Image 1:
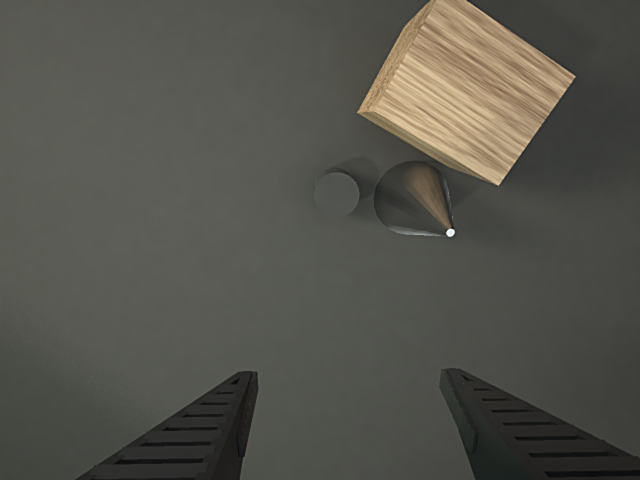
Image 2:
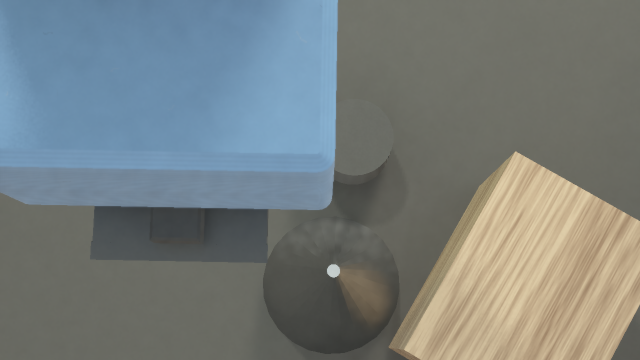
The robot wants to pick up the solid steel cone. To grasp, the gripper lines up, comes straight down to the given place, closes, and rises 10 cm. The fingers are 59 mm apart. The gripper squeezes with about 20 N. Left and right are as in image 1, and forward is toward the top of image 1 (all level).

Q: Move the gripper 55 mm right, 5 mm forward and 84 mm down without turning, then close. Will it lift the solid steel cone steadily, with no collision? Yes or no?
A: No

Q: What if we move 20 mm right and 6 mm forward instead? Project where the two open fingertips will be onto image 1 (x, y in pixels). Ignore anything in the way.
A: (320, 365) and (504, 362)

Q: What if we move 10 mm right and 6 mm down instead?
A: (290, 368) and (464, 365)

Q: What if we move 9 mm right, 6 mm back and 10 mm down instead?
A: (289, 374) and (455, 372)

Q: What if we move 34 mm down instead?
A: (270, 323) and (413, 322)

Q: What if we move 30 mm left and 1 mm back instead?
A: (164, 384) and (346, 381)

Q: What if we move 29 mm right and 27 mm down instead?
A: (341, 332) and (489, 330)

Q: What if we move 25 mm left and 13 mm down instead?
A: (194, 355) and (359, 353)

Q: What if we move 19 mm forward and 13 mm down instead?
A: (260, 308) and (433, 306)
